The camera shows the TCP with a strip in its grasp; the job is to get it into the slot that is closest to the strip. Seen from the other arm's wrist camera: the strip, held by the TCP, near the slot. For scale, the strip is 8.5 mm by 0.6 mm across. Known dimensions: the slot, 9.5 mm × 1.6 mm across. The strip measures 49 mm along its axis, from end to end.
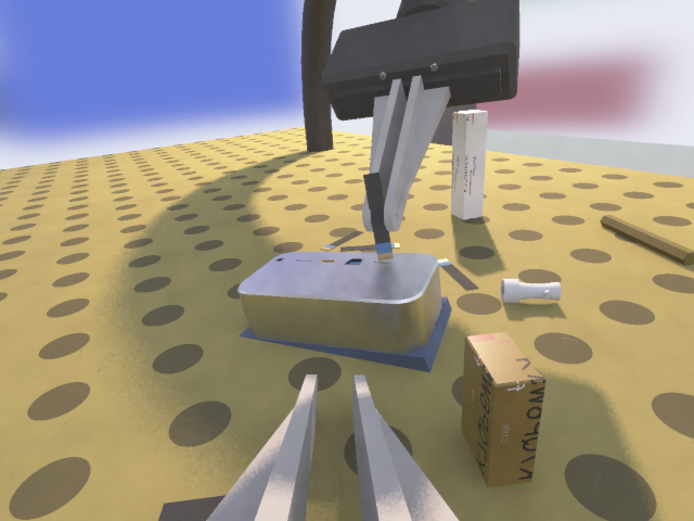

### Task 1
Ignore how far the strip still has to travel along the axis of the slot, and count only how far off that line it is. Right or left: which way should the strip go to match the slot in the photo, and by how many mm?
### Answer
Left, 2 mm
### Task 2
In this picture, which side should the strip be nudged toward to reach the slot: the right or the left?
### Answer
It should be nudged toward the left.
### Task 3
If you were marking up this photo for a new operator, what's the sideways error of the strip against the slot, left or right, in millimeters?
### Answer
Right, 2 mm
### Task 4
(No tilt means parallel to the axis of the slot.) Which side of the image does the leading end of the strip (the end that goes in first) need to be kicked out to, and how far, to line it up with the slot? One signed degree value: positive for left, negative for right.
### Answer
3°
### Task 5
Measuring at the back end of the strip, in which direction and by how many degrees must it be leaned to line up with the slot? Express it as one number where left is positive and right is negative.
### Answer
-3°
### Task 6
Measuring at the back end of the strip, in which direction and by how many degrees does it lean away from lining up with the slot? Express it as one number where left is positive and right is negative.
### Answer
+3°
